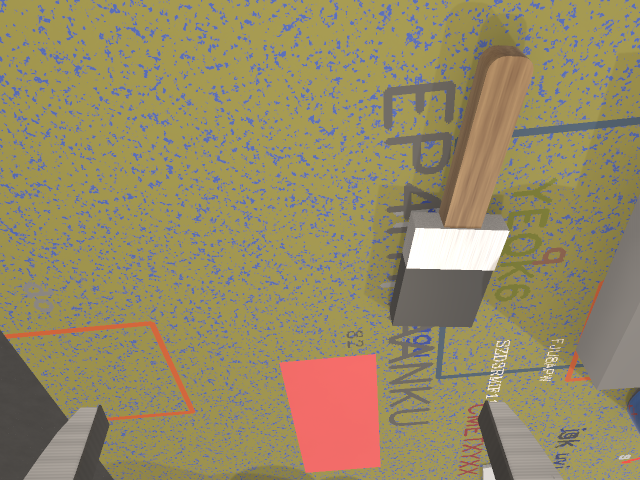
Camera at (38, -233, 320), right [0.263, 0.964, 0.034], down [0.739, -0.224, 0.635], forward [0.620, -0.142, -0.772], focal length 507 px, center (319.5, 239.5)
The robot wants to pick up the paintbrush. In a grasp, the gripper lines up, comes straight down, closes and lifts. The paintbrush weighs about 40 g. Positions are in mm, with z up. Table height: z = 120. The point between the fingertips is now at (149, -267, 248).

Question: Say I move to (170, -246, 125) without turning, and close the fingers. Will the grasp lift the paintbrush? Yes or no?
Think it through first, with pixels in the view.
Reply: Open fingertips: (250, 188) and (457, 190)
Their height above the table: 5 mm
Way in: a finger hits the paintbrush at (458, 205).
Answer: No

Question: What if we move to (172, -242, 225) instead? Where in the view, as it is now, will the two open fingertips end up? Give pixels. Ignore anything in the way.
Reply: (240, 371) and (545, 368)
